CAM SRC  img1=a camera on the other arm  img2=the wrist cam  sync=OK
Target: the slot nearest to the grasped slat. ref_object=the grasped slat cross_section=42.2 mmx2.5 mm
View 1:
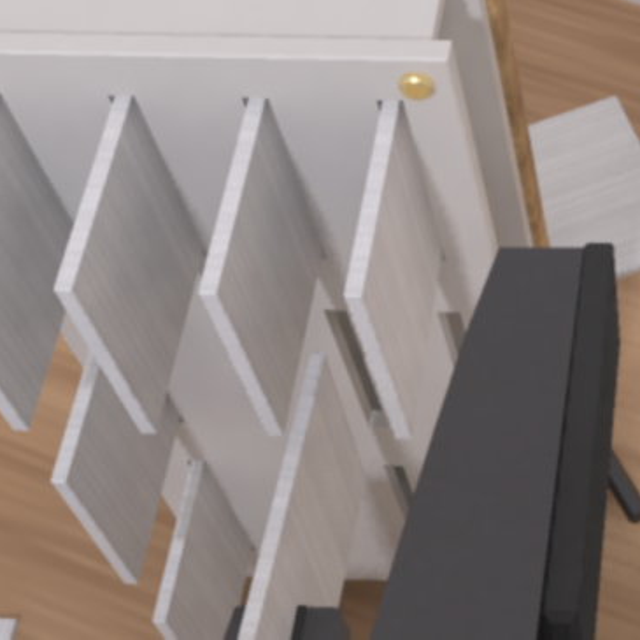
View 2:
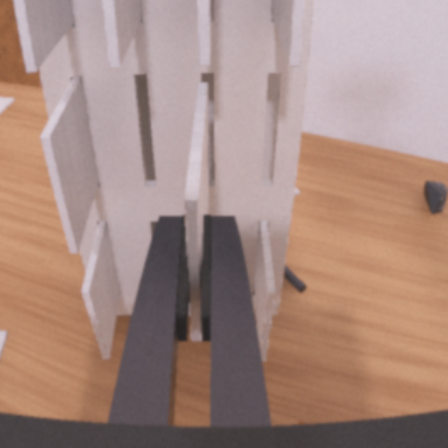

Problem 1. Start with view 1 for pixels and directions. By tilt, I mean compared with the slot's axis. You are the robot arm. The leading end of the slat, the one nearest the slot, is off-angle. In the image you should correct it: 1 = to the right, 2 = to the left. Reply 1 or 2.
2
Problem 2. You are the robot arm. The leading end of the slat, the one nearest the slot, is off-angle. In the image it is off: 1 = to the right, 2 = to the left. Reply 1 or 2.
1
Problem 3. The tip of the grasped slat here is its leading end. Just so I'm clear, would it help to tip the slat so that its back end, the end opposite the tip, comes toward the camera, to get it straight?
No
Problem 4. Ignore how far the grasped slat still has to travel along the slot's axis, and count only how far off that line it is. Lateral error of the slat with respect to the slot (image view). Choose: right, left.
Left
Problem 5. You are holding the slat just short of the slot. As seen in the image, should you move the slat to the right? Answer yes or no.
Yes
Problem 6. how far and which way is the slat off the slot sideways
1.6 mm left
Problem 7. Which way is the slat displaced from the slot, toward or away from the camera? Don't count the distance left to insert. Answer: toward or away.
toward
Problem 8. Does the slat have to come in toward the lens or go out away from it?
out
